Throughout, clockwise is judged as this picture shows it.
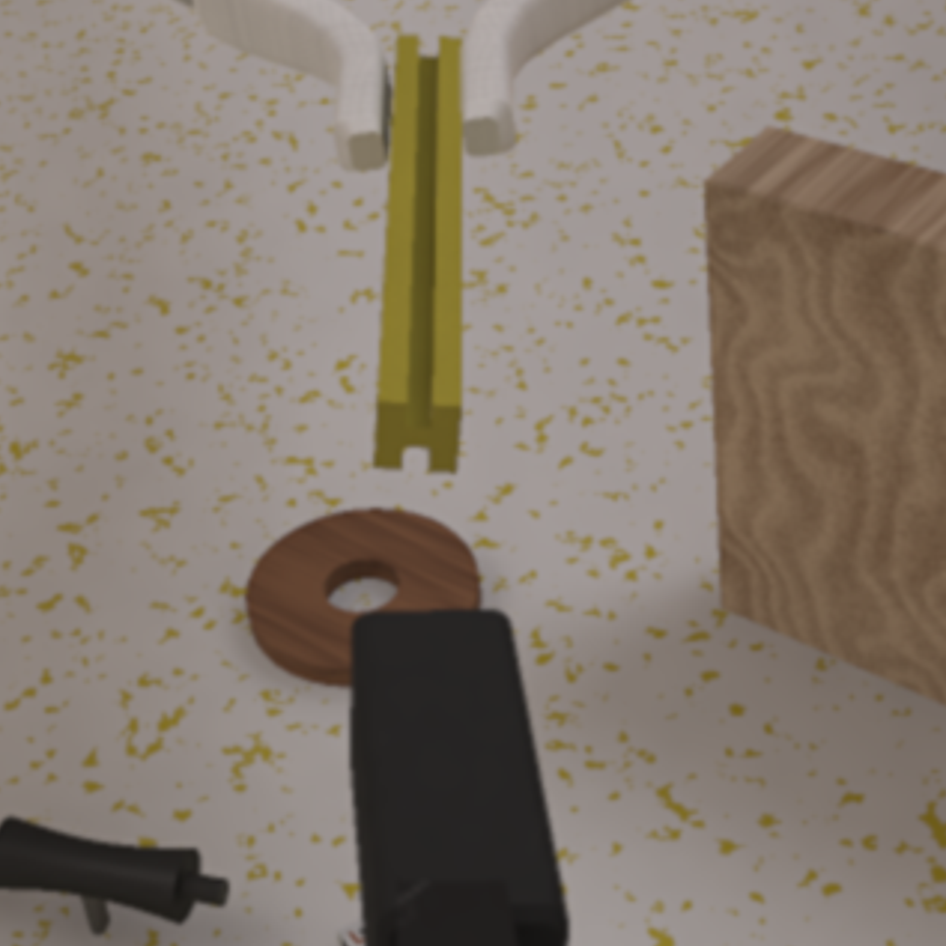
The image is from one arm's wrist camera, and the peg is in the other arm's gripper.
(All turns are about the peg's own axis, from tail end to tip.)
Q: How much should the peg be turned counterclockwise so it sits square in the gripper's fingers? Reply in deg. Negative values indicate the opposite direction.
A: +12
